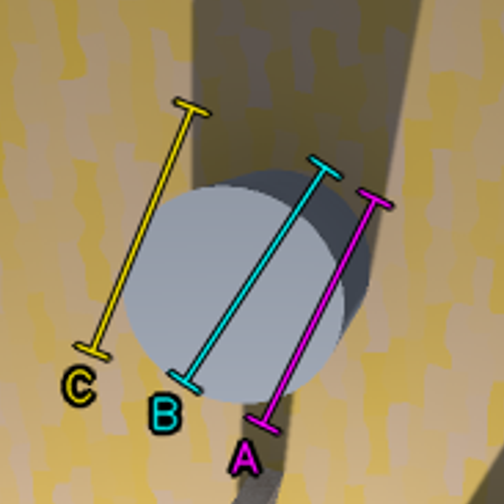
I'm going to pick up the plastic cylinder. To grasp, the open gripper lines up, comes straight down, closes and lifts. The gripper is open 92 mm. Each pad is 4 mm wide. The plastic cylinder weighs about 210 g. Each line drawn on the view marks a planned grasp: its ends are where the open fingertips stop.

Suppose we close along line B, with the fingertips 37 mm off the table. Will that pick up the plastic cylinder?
Yes.
